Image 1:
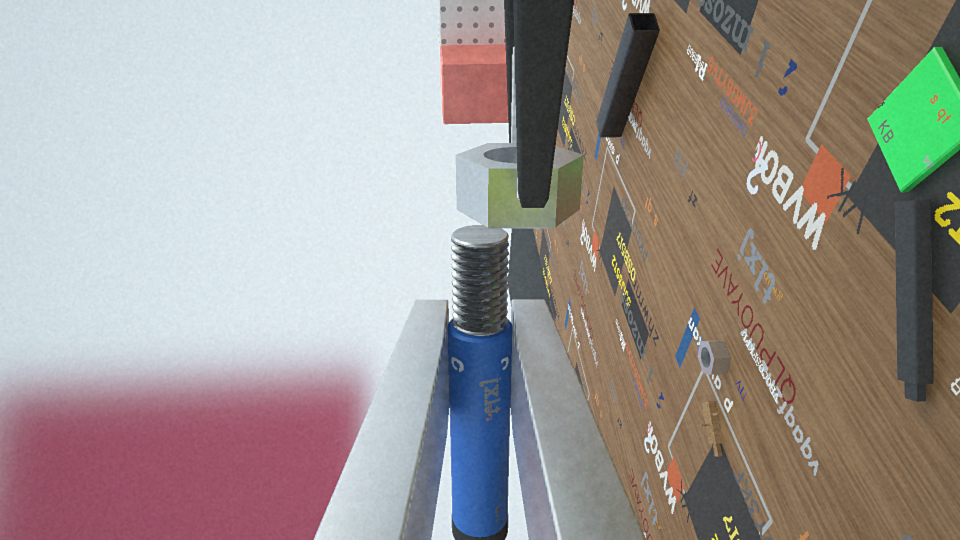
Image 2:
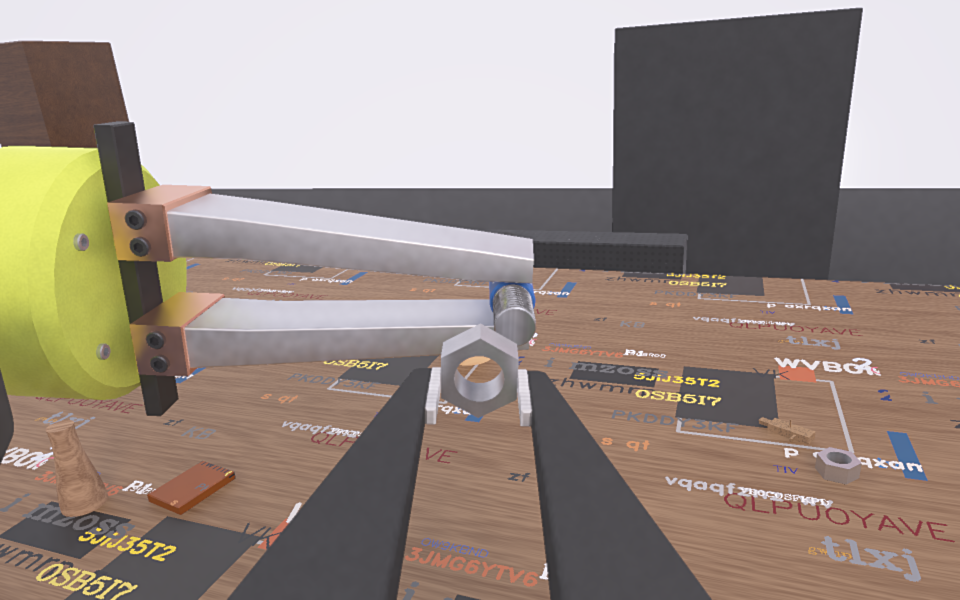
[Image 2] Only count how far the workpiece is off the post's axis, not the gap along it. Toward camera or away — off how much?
6.2 mm away from the camera.

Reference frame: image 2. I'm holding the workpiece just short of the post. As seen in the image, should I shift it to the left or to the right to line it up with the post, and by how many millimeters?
To the right, 9.9 mm

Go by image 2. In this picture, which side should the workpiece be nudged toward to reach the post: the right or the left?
It should be nudged toward the right.
